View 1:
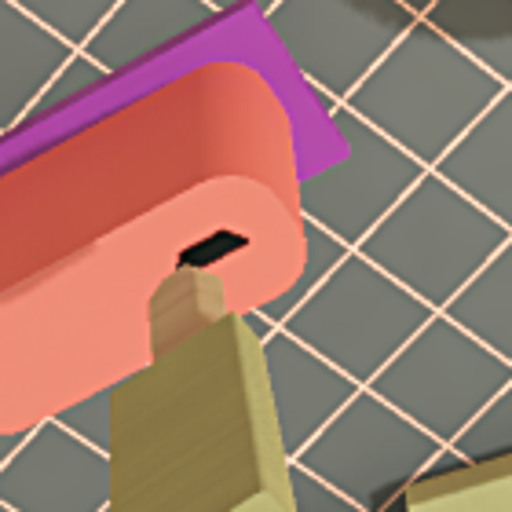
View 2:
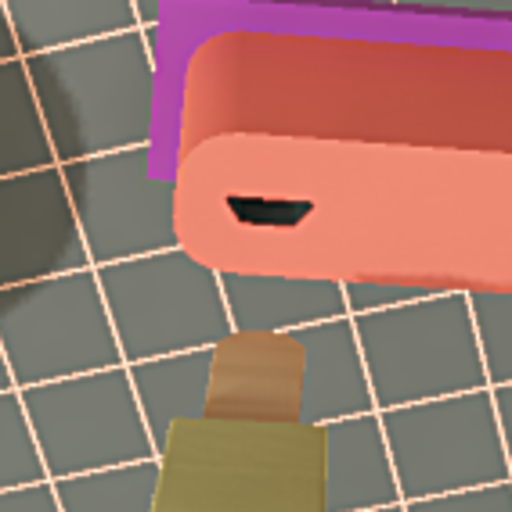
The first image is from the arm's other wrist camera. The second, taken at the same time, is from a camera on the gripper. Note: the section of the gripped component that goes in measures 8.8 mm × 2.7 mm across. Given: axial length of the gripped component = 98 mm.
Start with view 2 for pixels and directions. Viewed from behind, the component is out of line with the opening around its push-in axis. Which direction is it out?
Counterclockwise
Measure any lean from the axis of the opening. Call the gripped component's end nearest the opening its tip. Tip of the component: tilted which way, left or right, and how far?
4° to the right
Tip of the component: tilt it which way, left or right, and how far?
4° to the left
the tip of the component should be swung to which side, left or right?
left
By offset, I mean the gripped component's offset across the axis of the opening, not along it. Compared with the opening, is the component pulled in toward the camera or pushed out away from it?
Pushed out
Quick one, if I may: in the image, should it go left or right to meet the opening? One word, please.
right
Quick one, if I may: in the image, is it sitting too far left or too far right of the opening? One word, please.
left
